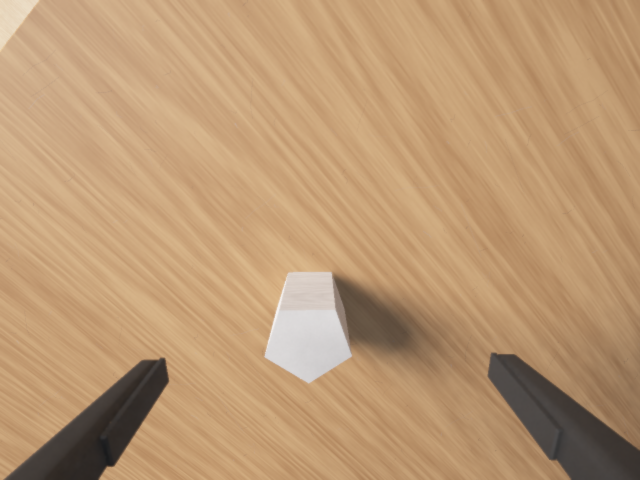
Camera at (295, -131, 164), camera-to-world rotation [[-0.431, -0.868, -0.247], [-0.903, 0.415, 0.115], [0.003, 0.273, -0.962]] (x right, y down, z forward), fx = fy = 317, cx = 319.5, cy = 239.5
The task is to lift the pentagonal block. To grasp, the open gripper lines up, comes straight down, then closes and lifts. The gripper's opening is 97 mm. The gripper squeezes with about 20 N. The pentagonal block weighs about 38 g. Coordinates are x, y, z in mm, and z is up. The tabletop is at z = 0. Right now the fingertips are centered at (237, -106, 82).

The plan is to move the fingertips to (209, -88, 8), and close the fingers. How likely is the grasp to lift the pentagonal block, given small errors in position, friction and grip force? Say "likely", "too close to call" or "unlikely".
unlikely
